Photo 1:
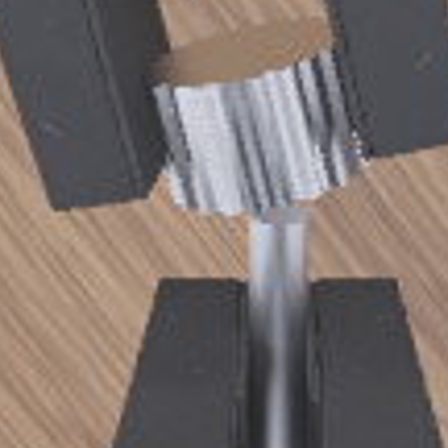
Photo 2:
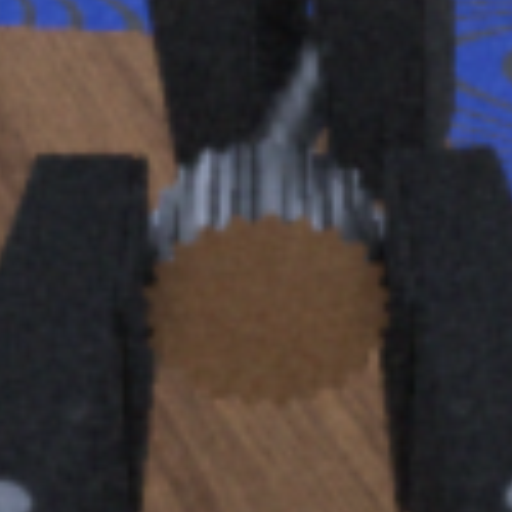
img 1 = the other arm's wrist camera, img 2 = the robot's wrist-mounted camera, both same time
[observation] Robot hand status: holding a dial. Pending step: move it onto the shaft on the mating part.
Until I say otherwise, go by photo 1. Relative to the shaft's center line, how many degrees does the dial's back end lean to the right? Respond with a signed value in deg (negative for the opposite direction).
-14

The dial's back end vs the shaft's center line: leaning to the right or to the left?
Left

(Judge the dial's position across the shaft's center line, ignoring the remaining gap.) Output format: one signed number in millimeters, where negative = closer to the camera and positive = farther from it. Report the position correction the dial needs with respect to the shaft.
-3.8

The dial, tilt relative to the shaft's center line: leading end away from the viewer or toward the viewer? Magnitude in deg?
Toward, 1 degree

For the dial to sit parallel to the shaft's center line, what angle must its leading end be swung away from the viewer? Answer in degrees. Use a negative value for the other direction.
1
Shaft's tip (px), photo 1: (279, 213)
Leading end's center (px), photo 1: (274, 170)
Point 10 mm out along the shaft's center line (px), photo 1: (279, 120)
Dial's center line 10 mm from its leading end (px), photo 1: (250, 79)
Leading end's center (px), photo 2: (266, 235)
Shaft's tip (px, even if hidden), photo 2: (264, 184)
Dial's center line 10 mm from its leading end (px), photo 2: (267, 294)
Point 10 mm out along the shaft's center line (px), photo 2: (237, 239)
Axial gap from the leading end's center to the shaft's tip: 3.1 mm
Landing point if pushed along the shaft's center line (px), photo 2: (274, 218)
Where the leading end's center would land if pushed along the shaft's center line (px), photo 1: (274, 198)
